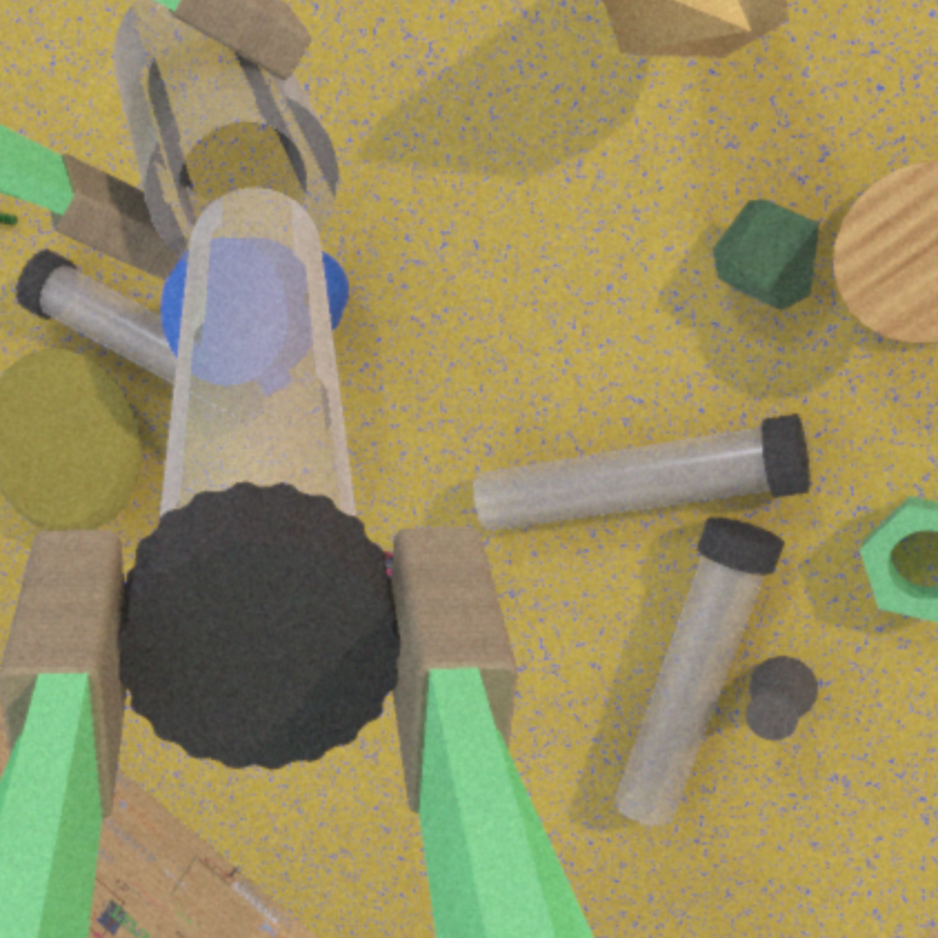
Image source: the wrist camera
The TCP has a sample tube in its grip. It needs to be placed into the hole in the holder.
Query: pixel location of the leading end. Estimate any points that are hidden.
(255, 251)
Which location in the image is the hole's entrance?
(243, 186)
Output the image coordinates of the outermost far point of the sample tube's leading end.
(274, 304)
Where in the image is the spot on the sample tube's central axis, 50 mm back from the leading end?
(256, 367)
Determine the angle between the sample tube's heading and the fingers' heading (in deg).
0 deg
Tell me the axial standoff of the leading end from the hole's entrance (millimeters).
15.1 mm
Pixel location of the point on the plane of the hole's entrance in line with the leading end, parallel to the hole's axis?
(242, 216)
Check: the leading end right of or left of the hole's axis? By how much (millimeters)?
Left, 2.1 mm
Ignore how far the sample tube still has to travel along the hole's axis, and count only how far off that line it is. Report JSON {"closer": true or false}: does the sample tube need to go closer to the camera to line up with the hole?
{"closer": true}
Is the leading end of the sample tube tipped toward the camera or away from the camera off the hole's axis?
Away
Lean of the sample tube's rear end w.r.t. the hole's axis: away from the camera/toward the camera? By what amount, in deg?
Toward, 9 deg
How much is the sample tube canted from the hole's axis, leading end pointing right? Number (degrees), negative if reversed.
6
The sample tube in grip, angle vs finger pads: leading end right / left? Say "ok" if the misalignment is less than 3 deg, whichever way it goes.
ok
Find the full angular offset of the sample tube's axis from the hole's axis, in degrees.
11 deg
